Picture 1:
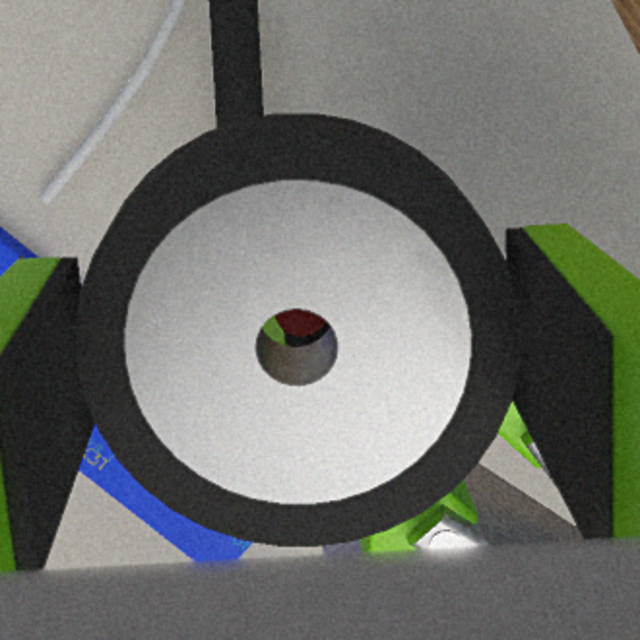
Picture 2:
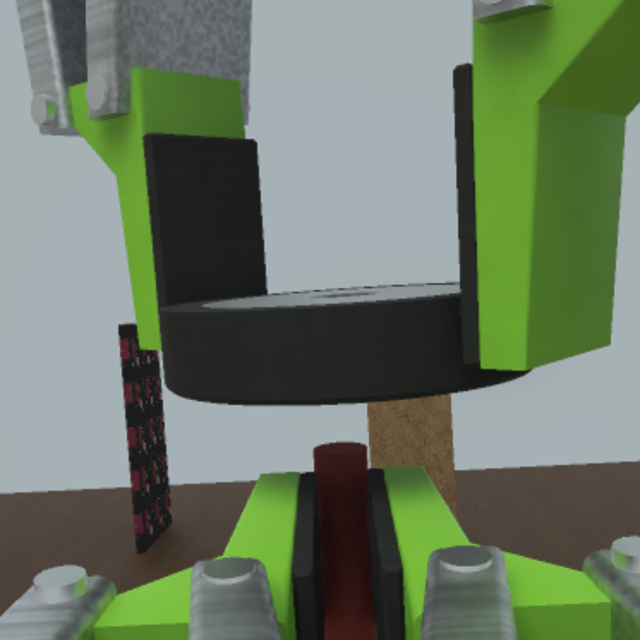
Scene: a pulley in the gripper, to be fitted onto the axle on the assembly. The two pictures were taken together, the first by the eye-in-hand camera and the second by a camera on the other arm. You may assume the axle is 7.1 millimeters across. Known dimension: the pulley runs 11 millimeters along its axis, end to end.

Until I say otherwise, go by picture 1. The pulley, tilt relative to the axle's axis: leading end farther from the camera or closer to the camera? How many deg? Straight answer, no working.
0°
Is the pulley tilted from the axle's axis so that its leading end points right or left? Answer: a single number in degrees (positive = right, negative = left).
+1
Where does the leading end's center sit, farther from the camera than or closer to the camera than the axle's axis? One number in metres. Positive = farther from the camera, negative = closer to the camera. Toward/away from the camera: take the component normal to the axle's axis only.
-0.004
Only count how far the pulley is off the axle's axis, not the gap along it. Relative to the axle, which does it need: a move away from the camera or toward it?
away
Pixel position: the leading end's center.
(295, 311)
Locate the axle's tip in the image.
(301, 310)
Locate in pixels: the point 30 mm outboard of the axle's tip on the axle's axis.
(310, 425)
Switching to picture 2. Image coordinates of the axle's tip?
(339, 448)
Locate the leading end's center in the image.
(349, 373)
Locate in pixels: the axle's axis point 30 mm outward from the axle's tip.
(326, 217)
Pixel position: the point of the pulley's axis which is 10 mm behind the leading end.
(345, 299)
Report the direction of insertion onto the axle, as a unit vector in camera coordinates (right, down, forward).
[0.06, 0.99, 0.16]
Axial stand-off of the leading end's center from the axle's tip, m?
0.009 m
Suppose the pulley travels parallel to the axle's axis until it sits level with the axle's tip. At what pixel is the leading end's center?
(353, 441)
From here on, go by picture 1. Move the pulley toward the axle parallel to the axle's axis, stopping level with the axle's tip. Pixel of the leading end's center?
(293, 283)
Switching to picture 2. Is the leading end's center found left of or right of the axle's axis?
Right
